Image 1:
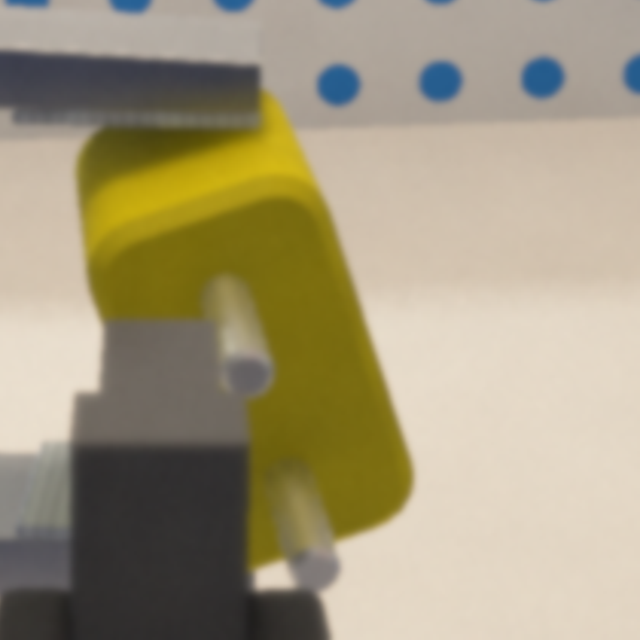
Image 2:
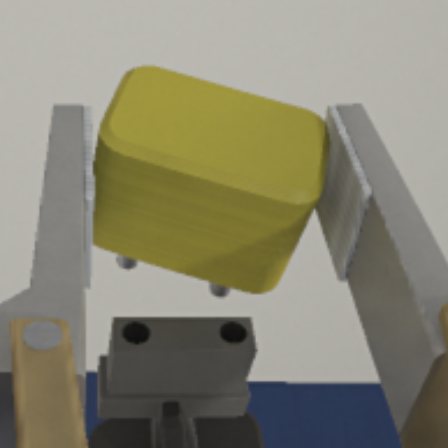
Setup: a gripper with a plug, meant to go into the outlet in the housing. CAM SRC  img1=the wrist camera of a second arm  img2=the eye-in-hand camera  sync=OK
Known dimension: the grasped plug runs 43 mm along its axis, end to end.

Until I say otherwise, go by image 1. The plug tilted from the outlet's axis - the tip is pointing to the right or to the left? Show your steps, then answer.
Tip at (282, 476)
30 mm back along its center line: (235, 314)
If it were straight, that would be at (262, 329)
The difference has a component of 25.4 px to the left
At about 10.25 px/mm, that's 25.4 / 10.25 = 2.5 mm
Its rear end leans asin(2.5 / 30) = 5° that way, so its tip points to the right
Answer: right
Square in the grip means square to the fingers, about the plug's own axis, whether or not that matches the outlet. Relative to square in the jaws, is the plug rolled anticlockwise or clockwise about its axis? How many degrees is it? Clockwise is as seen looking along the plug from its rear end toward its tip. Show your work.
Across its tip, its midline runs from (258, 484) to (306, 468)
Square in the fingers, that would run from (257, 477) to (307, 475)
So it's rolled about 19° clockwise
Answer: clockwise, 19°
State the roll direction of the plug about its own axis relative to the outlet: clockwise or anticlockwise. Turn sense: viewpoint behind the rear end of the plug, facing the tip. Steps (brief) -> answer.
Across its tip, its midline runs from (258, 484) to (306, 468)
Matched to the outlet, that would run from (257, 477) to (307, 475)
So it's rolled about 18° clockwise
Answer: clockwise
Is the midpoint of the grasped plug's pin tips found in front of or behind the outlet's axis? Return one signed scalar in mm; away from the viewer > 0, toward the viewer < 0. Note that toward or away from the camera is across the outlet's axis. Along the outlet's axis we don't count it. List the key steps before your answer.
Image 1: tip at (282, 476), outlet at (159, 483)
Image 2: tip at (172, 276), outlet at (185, 333)
Let g be the gap along the axis, d the offset away from image 1's camera, and s the offset to the right in image 1
s ≈ 9.8 mm
In image 1 it looks 0.6 mm out along the axis: 0.46 g - 0.89 d + 0.06 s = 0.6
In image 2 it looks 10.7 mm out along the axis: 0.6 g - 0.16 d + 0.78 s = 10.7
Solving: g = 5.9 mm, d = 3.0 mm
Answer: 3.0
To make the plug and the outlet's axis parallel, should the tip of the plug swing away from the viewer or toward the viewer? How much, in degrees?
toward, 3°
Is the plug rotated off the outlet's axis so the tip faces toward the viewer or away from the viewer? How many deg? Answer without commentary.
away, 3°
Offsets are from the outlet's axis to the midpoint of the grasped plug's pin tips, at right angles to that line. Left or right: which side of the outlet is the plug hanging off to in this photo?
right
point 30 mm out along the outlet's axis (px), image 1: (159, 330)
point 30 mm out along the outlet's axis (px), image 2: (208, 231)
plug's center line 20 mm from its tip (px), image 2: (193, 214)
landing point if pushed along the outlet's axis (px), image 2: (169, 294)
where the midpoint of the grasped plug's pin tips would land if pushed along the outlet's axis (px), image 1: (287, 511)
